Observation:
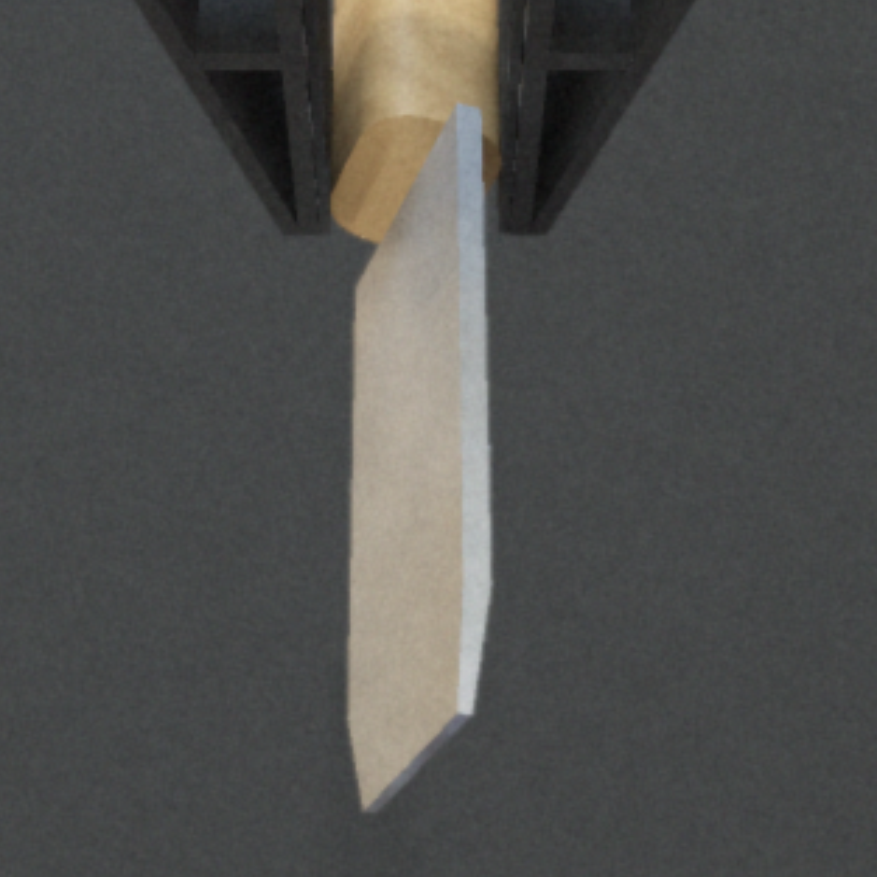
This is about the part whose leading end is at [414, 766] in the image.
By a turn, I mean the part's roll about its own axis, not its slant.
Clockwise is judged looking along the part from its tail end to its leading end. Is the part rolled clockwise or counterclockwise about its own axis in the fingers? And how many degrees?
20° counterclockwise

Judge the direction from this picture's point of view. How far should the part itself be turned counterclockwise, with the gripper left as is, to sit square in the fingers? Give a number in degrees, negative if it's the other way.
20

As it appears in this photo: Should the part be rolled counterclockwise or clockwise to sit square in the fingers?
counterclockwise
